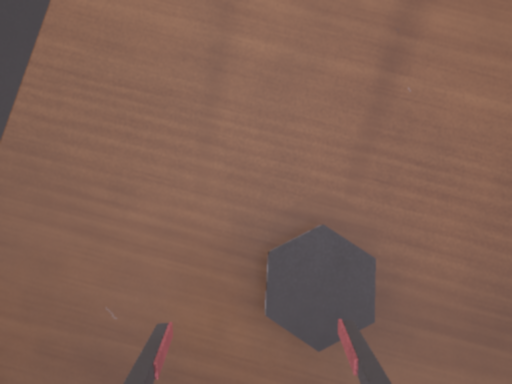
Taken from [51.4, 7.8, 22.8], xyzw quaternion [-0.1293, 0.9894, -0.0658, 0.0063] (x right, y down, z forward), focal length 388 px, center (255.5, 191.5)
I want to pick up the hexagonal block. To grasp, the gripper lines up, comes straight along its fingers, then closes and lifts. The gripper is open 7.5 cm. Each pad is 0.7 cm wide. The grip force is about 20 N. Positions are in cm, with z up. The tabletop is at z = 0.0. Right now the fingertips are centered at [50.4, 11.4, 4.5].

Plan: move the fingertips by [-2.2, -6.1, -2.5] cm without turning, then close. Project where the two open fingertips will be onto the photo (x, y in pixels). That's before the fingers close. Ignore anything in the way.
[254, 214] and [393, 212]

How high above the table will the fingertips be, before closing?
2.0 cm

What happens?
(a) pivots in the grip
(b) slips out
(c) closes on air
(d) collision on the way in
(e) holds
c
